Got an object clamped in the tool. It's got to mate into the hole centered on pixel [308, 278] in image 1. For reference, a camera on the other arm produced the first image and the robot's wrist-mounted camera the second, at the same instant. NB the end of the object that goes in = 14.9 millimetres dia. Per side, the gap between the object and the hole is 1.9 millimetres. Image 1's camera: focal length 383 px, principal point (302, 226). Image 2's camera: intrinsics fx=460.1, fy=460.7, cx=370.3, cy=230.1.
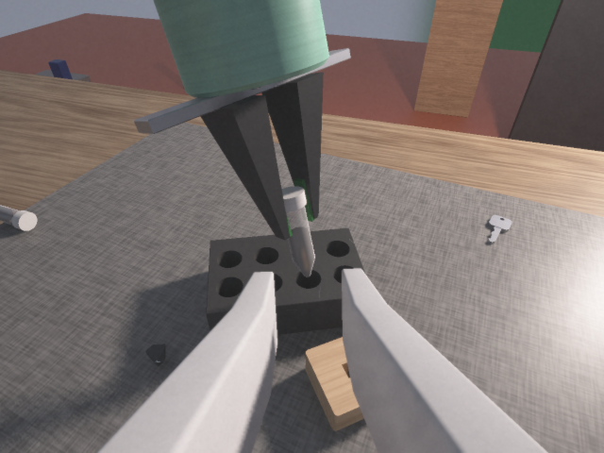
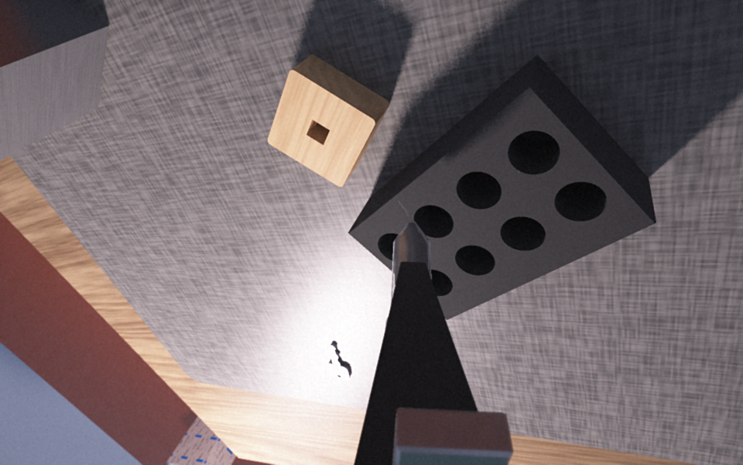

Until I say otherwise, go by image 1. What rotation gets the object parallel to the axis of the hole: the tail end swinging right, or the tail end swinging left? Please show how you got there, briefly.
Leading end at (307, 275)
50 mm back along its center line: (293, 209)
If it were straight, that would be at (308, 217)
The difference has a component of 16.3 px left
At about 1.68 px/mm, that's 16.3 / 1.68 = 9.7 mm
Its tail end leans asin(9.7 / 50) = 11° that way, so its leading end points right
Answer: Right
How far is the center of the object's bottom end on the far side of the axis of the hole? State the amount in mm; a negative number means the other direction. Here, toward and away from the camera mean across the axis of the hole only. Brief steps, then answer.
Image 1: leading end at (307, 275), hole at (308, 278)
Image 2: leading end at (411, 223), hole at (433, 221)
Let g be the gap along the axis, d the offset away from image 1's camera, and s the offset to the right in image 1
s ≈ -0.5 mm
In image 1 it looks 2.0 mm out along the axis: 0.67 g + 0.74 d = 2.0
In image 2 it looks -8.1 mm across the axis (right is positive): 0.8 d - 0.6 s = -8.1
Solving: g = 14.6 mm, d = -10.5 mm
Answer: -10.5
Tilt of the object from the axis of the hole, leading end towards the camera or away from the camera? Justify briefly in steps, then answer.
If it were straight, the object would be seen about 43° from end-on
It's seen about 55° from end-on
Its tail end leans 55 - 43 = 12° away from the camera, so its leading end points towards the camera
Answer: Towards
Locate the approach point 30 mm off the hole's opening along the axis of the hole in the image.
(308, 248)
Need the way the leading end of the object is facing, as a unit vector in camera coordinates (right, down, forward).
[0.18, 0.86, 0.47]
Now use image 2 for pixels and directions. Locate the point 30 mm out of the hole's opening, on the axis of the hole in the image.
(415, 265)
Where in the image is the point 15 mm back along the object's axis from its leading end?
(411, 247)
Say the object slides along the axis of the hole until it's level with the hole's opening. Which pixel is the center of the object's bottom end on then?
(420, 204)
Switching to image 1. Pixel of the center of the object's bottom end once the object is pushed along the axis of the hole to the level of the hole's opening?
(307, 289)
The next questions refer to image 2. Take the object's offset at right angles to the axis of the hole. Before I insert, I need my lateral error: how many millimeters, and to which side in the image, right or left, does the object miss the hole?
8.3 mm, left
